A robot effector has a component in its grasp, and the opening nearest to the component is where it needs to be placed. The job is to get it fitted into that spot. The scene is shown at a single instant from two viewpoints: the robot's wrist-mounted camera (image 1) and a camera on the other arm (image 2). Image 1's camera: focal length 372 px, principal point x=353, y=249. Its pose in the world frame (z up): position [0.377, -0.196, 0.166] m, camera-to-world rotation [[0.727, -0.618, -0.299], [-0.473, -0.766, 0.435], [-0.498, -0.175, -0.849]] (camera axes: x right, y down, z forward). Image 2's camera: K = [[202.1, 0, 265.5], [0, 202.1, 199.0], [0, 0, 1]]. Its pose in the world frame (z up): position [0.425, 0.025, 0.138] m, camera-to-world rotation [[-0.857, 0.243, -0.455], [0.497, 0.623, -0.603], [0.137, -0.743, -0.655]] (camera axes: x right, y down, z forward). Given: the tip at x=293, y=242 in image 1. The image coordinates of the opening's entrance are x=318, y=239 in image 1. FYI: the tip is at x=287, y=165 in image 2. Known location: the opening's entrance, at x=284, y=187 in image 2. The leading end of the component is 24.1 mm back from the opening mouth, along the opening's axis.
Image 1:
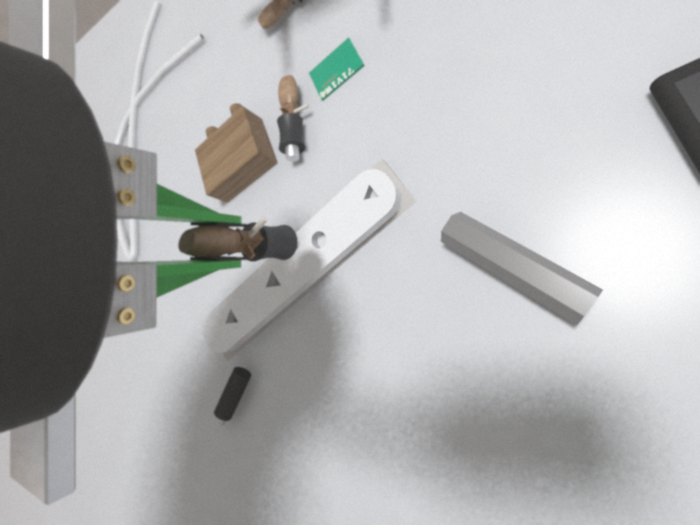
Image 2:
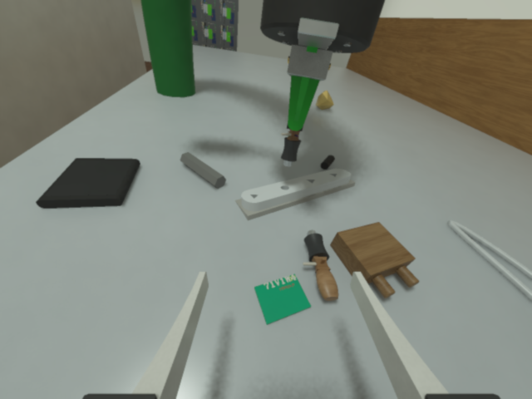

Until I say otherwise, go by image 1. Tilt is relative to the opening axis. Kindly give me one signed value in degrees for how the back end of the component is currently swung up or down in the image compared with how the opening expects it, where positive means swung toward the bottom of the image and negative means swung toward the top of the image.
+3°
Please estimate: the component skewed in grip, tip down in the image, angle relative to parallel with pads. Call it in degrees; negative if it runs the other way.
0
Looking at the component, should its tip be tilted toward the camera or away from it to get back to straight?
away
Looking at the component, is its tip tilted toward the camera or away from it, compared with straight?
toward
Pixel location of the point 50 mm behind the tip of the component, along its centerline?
x=199, y=241
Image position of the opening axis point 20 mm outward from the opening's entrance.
x=298, y=237
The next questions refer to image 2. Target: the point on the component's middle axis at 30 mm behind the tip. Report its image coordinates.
x=294, y=134
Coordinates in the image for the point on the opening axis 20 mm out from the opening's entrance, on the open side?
x=286, y=170
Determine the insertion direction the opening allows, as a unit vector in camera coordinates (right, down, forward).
[-0.04, 0.84, 0.53]
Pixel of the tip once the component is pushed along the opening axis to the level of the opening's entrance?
x=285, y=186
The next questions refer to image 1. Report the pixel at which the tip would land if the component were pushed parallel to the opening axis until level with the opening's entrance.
x=318, y=244
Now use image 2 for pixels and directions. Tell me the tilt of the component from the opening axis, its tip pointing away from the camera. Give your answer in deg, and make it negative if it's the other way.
-2
